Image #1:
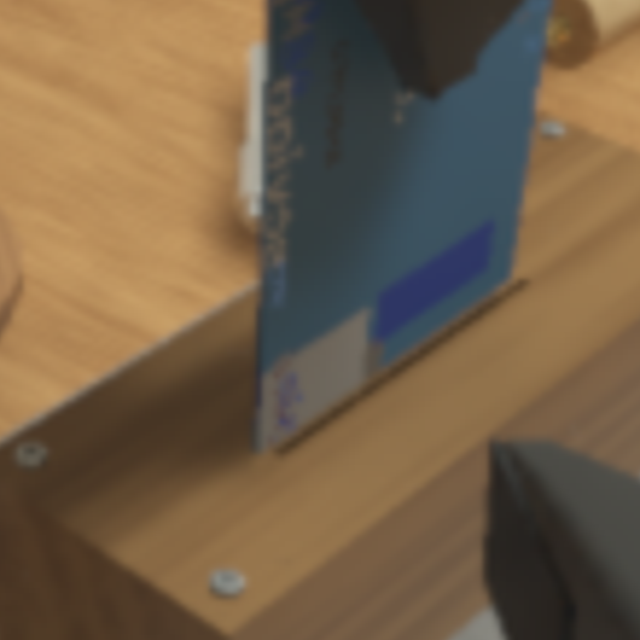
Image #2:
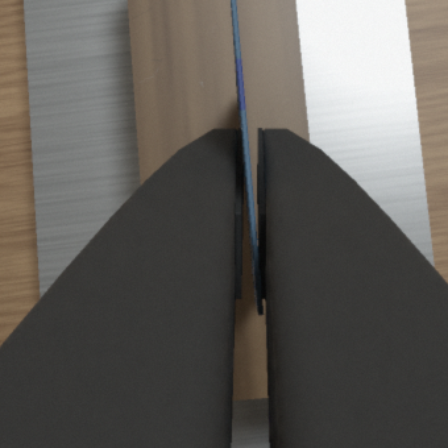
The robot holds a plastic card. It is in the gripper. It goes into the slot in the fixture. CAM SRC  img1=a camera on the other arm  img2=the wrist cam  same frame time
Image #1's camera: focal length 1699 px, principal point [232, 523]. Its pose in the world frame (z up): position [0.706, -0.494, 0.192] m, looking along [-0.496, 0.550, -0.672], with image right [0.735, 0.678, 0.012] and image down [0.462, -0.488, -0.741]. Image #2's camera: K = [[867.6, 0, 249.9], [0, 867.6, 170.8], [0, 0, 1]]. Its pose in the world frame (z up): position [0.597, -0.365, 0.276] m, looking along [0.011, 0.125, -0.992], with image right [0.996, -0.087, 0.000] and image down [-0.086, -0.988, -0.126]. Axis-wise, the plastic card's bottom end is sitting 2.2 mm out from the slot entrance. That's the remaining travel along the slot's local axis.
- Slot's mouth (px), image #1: [409, 362]
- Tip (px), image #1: [390, 361]
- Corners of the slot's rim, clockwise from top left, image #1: [277, 449], [517, 281], [525, 285], [285, 454]
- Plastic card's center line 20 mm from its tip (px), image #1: [402, 234]
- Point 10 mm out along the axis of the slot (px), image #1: [415, 301]
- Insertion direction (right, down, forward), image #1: [-0.01, 0.74, 0.67]
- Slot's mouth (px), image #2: [247, 181]
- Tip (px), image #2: [247, 195]
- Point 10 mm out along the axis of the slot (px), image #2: [247, 176]
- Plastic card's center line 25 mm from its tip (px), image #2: [247, 184]
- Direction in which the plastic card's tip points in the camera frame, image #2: [0.00, 0.13, 0.99]
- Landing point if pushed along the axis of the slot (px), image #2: [247, 196]
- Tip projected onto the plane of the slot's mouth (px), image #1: [389, 374]
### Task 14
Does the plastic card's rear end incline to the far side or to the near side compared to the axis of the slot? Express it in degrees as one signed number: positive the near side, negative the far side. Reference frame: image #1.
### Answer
0
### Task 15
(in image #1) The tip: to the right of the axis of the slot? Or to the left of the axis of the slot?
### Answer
Left
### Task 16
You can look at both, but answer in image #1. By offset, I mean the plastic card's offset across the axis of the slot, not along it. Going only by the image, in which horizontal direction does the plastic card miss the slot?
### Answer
Leftward
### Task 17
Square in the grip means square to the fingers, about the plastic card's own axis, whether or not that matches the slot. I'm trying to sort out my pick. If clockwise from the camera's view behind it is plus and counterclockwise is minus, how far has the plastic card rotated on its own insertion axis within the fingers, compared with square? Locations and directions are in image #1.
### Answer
-5°
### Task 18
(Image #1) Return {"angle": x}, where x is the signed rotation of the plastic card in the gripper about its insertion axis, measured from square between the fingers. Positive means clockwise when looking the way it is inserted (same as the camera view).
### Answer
{"angle": -5}
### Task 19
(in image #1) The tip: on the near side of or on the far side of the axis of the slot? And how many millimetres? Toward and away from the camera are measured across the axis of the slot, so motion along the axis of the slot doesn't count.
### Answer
3.1 mm to the near side
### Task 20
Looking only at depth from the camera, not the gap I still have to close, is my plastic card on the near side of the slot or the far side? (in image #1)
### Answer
It's on the near side.
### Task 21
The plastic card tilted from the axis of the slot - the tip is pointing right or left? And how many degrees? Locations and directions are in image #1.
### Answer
0 deg
